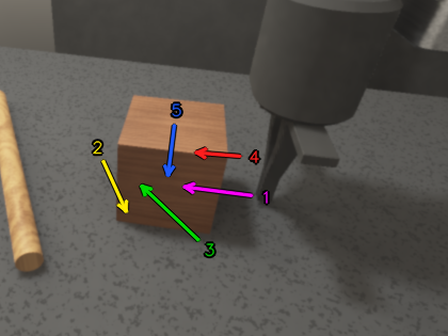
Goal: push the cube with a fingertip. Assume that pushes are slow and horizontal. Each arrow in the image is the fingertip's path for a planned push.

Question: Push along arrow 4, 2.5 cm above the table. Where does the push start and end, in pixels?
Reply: From [239, 156] to [196, 152]

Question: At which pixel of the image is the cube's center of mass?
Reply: [170, 162]

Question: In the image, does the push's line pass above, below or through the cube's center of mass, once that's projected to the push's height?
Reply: Above it

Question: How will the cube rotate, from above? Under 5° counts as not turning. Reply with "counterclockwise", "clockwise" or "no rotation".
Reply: counterclockwise
